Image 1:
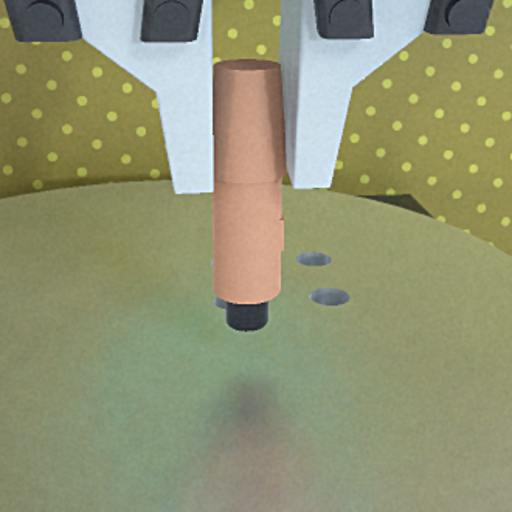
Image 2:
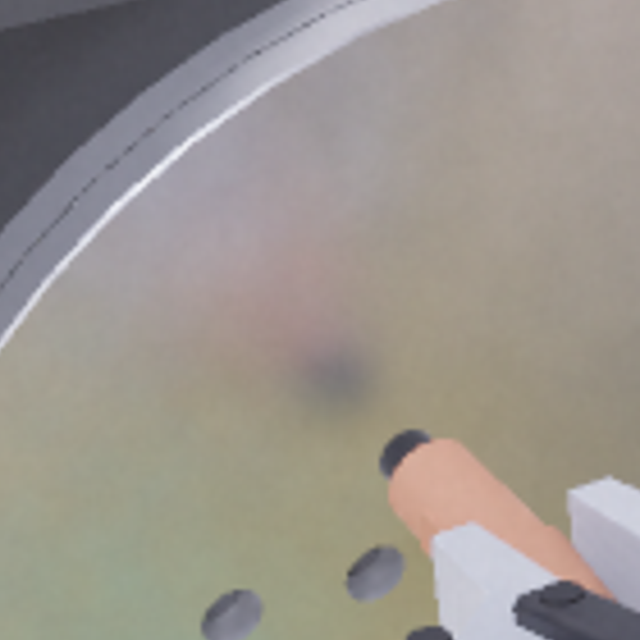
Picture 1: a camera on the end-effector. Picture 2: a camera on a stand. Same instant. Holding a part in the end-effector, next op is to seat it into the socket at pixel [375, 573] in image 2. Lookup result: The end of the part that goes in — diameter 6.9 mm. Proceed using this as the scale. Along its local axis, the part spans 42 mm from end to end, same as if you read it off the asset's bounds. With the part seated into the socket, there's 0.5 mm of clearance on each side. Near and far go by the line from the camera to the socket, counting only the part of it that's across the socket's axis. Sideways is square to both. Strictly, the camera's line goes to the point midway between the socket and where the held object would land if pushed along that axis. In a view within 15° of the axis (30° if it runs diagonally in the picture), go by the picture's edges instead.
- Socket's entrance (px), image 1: (234,300)
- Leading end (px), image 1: (246,321)
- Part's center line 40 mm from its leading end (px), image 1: (247,76)
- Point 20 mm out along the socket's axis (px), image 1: (233,201)
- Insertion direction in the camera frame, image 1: [0.00, 0.97, 0.22]
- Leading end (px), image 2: (405,455)
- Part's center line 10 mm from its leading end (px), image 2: (449,500)
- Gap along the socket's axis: 7 mm
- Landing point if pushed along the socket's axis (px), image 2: (375,423)
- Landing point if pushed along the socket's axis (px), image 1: (247,359)

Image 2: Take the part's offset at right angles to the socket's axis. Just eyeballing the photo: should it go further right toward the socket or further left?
It should go further left.

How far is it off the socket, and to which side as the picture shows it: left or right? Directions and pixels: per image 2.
12 mm to the right

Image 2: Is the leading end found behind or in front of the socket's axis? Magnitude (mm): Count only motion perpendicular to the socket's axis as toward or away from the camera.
In front, 18 mm
